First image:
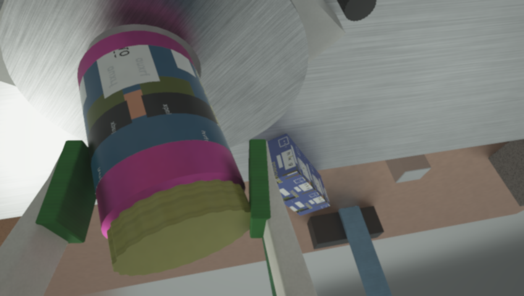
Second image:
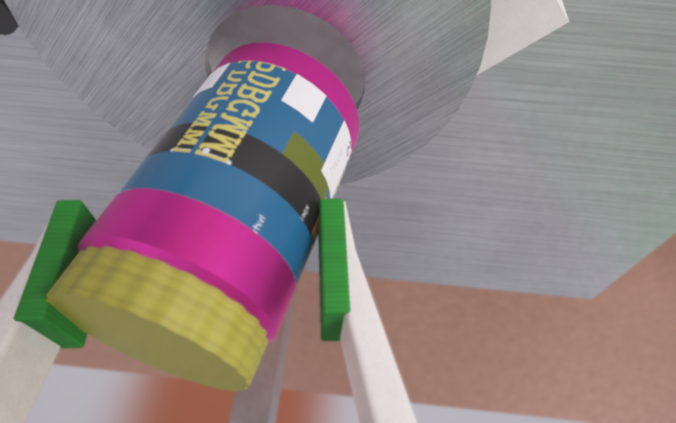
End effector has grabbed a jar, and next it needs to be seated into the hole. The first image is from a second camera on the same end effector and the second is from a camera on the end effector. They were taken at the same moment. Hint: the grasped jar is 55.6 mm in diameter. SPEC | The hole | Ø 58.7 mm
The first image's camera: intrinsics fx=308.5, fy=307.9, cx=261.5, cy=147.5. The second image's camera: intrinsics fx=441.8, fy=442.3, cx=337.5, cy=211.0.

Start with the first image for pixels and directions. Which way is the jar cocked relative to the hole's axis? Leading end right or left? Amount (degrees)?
Left, 12°

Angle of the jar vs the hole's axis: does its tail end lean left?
No

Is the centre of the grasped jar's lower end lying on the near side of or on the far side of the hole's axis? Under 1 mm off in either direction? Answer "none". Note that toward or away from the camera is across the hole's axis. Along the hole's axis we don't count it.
Near side

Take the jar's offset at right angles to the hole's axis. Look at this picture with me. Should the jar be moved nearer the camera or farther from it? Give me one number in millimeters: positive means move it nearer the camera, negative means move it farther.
-4.7 mm
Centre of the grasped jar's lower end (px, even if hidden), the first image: (139, 75)
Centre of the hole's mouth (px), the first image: (146, 71)
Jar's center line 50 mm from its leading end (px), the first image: (162, 153)
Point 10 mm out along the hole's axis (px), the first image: (146, 84)
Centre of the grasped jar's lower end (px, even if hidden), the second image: (288, 108)
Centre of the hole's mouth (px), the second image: (285, 81)
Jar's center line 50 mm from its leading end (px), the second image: (227, 214)
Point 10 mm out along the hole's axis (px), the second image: (280, 99)
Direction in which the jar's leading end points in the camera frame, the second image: [0.31, -0.77, 0.56]
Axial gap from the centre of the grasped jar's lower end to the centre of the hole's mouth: 8.3 mm
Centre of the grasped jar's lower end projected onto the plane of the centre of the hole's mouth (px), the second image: (291, 93)
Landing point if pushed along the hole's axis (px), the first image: (139, 64)

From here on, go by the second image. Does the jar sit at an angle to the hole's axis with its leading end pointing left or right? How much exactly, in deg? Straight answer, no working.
Right, 12°

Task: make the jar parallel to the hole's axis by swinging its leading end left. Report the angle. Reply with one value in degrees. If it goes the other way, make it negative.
+12
